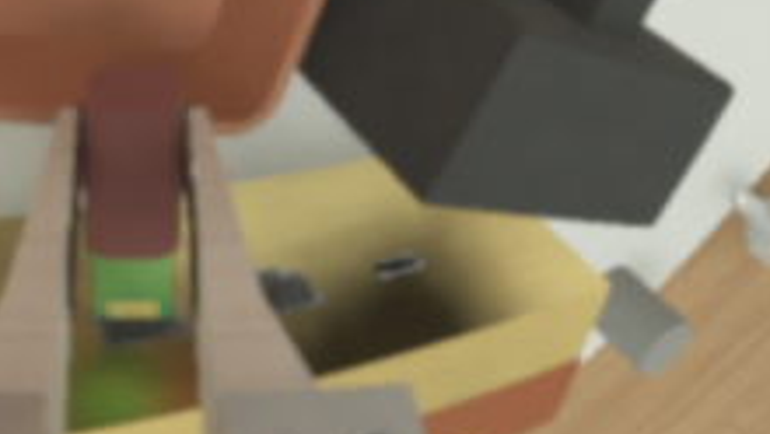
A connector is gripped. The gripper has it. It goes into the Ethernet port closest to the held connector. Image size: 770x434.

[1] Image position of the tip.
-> [133, 303]
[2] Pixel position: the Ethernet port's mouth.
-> [139, 322]
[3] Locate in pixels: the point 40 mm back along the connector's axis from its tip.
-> [133, 98]
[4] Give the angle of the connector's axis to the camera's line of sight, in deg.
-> 45°
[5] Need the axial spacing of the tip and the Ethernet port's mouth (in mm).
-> 7 mm
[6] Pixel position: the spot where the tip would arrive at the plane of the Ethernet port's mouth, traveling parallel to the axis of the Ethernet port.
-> [128, 333]
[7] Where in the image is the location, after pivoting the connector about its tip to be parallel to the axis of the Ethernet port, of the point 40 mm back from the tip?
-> [162, 93]
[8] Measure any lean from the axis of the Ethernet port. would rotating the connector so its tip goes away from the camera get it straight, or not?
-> no
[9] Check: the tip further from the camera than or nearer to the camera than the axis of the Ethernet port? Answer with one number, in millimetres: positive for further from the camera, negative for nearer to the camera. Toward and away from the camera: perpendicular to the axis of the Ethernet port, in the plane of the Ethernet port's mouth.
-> -3
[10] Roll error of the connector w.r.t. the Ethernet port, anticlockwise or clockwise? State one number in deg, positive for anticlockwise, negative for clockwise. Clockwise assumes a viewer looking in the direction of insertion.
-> -21
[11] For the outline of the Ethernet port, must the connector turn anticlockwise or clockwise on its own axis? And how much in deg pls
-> Anticlockwise, 21°
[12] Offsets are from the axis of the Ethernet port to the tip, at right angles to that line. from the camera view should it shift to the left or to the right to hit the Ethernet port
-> to the right
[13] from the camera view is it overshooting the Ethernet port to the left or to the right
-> to the left
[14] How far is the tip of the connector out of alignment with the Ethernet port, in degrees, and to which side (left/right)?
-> 6 degrees, right
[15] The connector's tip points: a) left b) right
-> b
